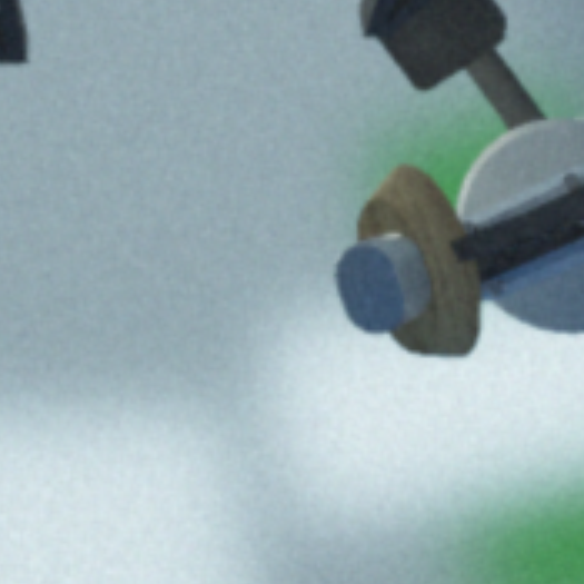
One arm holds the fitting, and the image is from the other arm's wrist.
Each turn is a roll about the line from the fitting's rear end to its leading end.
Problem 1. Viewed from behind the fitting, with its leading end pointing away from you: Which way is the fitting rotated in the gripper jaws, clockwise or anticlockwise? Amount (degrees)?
9° anticlockwise

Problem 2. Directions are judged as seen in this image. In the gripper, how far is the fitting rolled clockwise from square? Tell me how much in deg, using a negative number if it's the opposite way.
+9
